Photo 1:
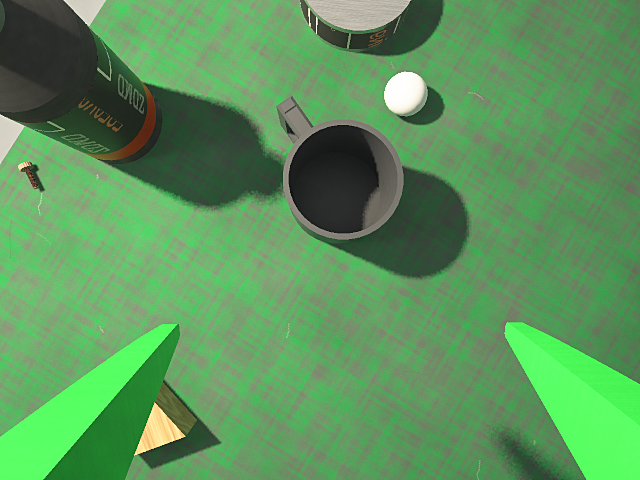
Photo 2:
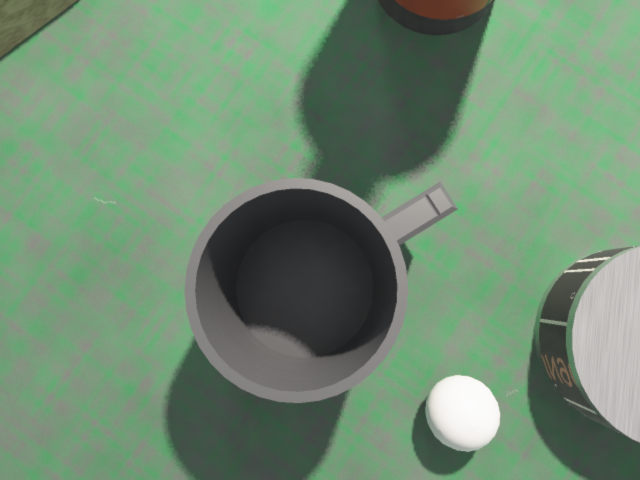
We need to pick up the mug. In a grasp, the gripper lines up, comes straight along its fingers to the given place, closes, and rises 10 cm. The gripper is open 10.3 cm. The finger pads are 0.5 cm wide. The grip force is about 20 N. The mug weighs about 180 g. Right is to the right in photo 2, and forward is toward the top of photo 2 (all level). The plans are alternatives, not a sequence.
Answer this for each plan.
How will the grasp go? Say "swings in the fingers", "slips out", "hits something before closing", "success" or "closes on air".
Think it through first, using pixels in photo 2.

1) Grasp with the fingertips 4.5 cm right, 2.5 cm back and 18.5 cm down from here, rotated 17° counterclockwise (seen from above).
Open fingertips: (218, 200) and (271, 437)
Their height above the table: 2.9 cm
Way in: clear.
The fingers overlap it by 3.4 cm from their tips.
They meet a corner or a slope.
That's too steep for friction to hold.
Answer: slips out

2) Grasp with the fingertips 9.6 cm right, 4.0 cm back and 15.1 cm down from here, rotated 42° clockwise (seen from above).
Open fingertips: (268, 467) and (474, 260)
Their height above the table: 6.3 cm
Way in: clear.
The fingers overlap it by 1.7 cm from their tips.
They meet a corner or a slope.
That's too steep for friction to hold.
Answer: slips out

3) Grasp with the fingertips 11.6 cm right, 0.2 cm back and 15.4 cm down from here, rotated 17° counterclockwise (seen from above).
Open fingertips: (390, 125) and (463, 397)
Their height above the table: 6.1 cm
Way in: clear.
The fingers overlap it by 0.7 cm from their tips.
Width at the pads: 2.6 cm
Once gripped, the pads press on it head-on.
Weight: about 180 g
Center of mass: (314, 280)
The pads can hold that.
Answer: success

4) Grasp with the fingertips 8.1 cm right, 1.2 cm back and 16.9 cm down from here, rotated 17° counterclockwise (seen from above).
Open fingertips: (299, 161) and (361, 413)
Their height above the table: 4.5 cm
Way in: clear.
The fingers overlap it by 3.7 cm from their tips.
Width at the pads: 7.2 cm
Once gripped, the pads press on it head-on.
Weight: about 180 g
Center of mass: (314, 280)
The pads can hold that.
Answer: success

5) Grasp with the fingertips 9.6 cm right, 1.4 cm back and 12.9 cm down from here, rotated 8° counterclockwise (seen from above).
Open fingertips: (364, 130) and (395, 460)
Their height above the table: 8.5 cm
Way in: clear.
Between the pads: nothing. They close 0.6 cm short of it.
Answer: closes on air
